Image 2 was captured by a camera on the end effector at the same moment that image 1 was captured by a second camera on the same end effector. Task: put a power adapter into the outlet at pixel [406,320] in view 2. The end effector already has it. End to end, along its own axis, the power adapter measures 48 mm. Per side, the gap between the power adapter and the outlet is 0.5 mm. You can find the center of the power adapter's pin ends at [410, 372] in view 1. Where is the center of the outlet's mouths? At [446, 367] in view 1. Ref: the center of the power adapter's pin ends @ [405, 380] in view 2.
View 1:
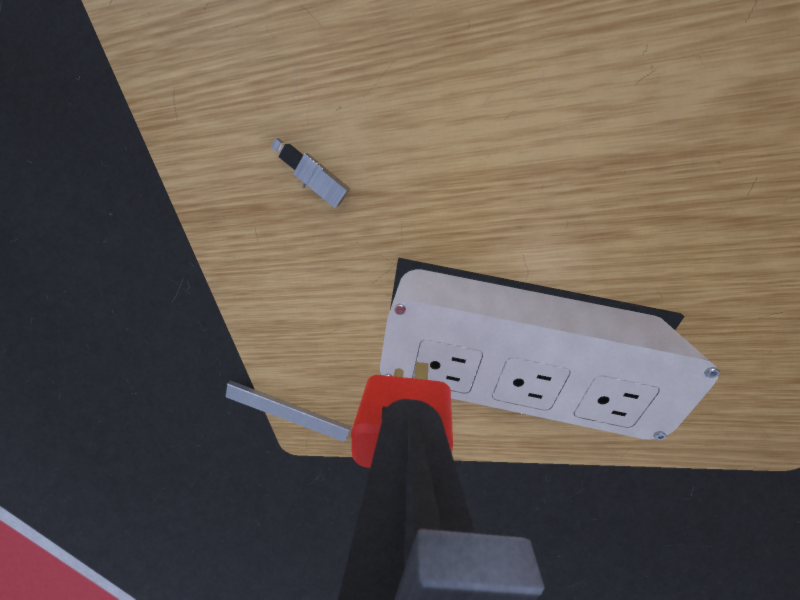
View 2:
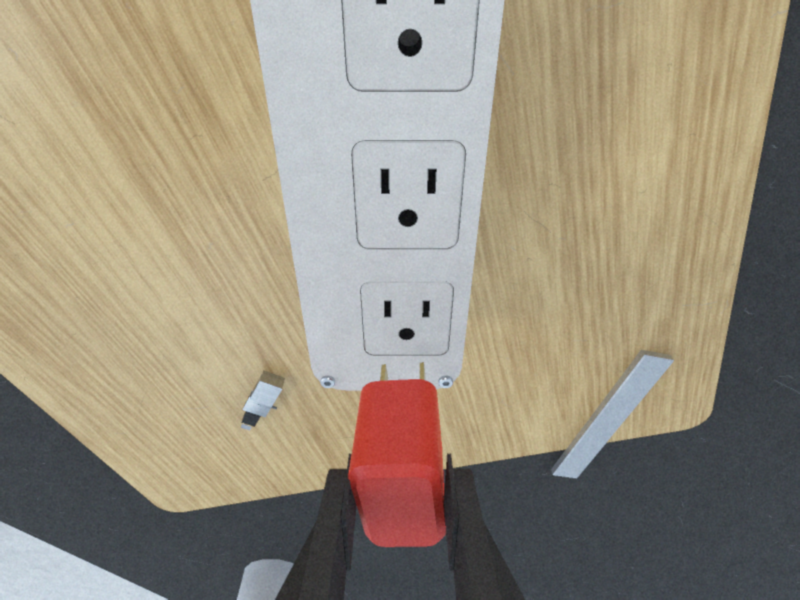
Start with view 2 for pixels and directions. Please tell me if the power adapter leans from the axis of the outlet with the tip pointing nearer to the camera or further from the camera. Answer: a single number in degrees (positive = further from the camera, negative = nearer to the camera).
1

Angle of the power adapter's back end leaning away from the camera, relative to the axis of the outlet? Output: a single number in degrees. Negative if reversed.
-1

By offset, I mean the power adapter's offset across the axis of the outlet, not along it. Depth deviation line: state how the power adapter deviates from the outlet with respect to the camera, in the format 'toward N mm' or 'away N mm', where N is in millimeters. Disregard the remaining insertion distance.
away 17.8 mm

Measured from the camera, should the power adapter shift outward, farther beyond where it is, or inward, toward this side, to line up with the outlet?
Inward

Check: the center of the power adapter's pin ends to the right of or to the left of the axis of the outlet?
Left

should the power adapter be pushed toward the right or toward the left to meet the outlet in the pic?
toward the right

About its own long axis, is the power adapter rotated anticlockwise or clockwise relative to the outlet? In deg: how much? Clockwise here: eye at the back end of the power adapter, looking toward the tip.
Anticlockwise, 6°

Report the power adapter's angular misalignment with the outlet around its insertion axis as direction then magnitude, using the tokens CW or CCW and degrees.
CCW 6
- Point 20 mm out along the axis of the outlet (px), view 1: [445, 394]
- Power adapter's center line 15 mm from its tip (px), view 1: [408, 393]
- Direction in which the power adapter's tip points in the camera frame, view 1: [0.10, -0.44, 0.89]
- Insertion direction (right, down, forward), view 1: [0.13, -0.47, 0.87]
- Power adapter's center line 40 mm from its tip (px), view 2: [400, 487]
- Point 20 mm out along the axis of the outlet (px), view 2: [407, 363]
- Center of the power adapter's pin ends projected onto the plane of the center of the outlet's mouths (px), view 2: [405, 358]
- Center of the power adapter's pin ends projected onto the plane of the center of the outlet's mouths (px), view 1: [413, 359]

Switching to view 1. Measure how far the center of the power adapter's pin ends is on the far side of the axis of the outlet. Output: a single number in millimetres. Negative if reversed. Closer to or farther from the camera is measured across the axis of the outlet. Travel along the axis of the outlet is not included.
-2.6

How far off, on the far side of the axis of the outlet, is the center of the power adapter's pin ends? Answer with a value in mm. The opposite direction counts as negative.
-2.6
